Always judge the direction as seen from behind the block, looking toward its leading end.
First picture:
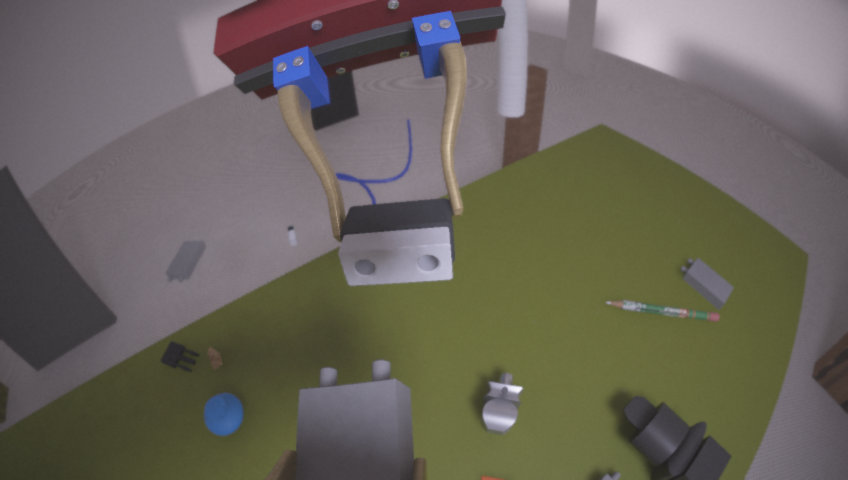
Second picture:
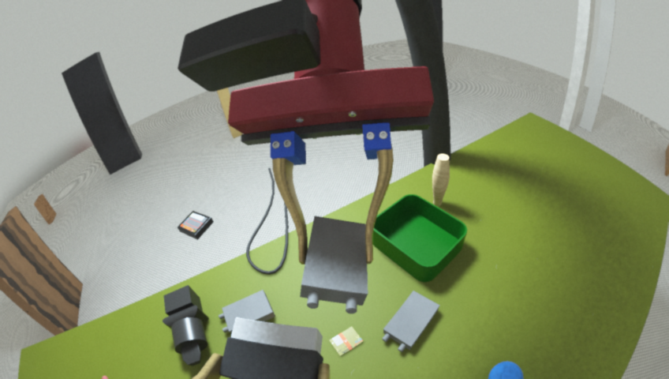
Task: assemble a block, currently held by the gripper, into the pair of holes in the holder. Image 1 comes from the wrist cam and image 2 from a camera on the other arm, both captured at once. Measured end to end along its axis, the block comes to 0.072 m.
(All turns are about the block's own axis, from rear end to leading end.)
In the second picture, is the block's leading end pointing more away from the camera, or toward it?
toward

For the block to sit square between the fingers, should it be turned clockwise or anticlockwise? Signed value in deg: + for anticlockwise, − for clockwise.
-17.1
